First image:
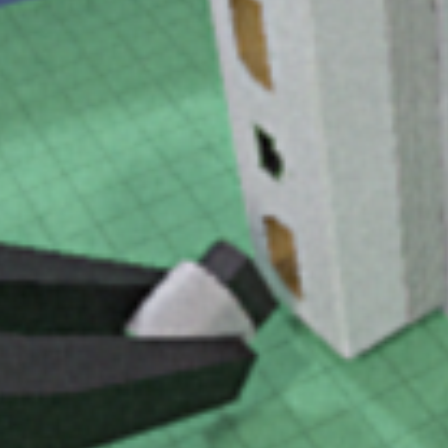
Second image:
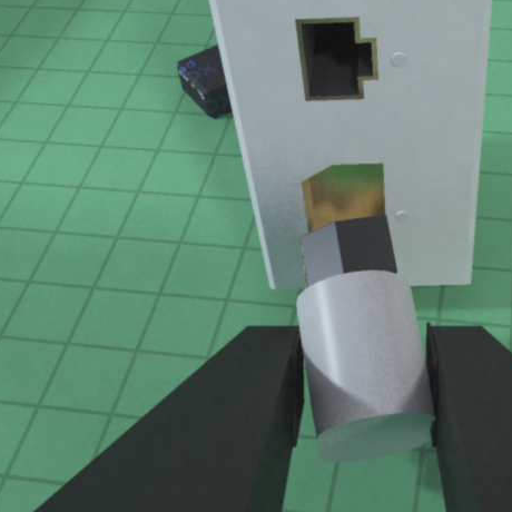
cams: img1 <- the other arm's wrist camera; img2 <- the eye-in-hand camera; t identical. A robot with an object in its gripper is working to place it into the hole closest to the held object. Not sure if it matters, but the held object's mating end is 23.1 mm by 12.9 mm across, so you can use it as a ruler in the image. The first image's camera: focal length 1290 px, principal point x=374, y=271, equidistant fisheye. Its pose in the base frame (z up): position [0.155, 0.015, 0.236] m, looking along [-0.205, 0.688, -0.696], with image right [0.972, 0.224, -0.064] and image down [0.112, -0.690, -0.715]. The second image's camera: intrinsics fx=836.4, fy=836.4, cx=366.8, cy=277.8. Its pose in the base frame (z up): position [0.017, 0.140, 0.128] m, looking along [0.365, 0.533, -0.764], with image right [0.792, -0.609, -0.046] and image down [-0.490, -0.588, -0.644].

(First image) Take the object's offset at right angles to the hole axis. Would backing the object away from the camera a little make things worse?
No
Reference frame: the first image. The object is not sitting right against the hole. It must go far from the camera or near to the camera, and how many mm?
Far from the camera, by 1.6 mm.
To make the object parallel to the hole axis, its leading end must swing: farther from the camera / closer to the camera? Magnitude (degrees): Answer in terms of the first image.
7° farther
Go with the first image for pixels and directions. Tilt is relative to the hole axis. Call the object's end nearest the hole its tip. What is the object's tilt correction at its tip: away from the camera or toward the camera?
The tip needs 7° away from the camera.
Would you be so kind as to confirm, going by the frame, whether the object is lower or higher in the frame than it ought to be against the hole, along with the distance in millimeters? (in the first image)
Higher, 1.5 mm
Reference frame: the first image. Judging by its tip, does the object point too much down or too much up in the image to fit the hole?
up
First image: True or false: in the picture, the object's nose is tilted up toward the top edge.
True
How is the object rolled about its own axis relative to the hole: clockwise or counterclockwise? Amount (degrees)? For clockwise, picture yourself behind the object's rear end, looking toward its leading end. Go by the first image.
3° clockwise
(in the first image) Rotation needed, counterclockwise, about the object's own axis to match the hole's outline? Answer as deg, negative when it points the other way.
3
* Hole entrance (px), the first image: x=282, y=254
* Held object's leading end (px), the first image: x=247, y=268
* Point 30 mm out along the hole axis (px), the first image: x=178, y=315
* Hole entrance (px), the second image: x=345, y=216
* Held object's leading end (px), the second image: x=343, y=252
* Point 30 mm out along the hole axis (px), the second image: x=340, y=364
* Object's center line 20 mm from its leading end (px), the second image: x=363, y=372
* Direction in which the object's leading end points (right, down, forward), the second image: [-0.16, -0.91, 0.39]
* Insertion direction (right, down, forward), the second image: [0.01, -0.76, 0.64]
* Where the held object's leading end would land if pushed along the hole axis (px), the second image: x=344, y=207
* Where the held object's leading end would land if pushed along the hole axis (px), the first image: x=281, y=248
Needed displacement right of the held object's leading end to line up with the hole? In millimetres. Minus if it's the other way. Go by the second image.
0.2
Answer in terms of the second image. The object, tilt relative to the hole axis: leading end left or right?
Left
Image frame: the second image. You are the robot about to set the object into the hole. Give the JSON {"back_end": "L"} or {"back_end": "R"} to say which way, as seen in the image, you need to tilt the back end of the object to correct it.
{"back_end": "L"}
